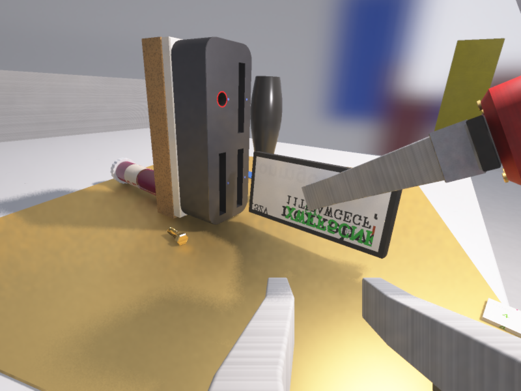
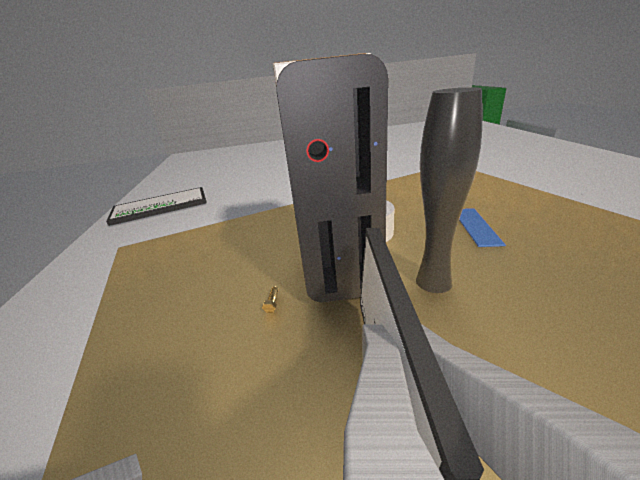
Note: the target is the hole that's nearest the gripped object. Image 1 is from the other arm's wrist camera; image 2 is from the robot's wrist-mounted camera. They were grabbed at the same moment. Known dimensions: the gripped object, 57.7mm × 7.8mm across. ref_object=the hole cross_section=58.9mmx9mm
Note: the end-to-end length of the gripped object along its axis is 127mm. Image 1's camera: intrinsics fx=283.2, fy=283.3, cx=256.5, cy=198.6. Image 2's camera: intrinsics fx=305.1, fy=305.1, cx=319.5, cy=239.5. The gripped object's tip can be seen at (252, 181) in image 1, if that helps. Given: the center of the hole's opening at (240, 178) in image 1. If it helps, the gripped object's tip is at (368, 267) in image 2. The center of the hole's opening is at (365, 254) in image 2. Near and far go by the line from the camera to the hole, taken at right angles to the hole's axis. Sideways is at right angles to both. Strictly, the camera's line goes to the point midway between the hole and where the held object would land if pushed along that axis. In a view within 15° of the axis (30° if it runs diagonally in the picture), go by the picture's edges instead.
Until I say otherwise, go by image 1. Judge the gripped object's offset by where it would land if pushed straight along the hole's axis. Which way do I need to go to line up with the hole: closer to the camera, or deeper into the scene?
Deeper into the scene.

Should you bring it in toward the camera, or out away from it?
Out away from it

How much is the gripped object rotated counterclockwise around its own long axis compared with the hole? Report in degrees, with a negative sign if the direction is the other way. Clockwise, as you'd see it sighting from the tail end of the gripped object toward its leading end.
-6

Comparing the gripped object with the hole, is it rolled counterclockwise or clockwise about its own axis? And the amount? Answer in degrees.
6° clockwise

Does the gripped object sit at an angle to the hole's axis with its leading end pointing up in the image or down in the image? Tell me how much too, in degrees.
1° up

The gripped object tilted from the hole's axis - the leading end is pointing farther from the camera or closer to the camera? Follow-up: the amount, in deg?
5° farther

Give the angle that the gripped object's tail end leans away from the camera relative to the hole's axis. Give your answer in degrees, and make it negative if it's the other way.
-5
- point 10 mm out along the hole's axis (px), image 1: (248, 180)
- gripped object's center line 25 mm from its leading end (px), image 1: (274, 187)
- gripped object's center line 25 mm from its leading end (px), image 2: (375, 292)
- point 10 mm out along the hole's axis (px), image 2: (368, 262)
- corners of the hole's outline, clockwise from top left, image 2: (357, 216), (371, 214), (372, 287), (360, 288)
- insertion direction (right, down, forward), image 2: [-0.11, -0.49, 0.87]
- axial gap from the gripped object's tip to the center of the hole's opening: 16.9 mm
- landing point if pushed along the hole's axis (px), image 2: (362, 253)
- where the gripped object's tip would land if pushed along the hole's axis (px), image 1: (238, 178)
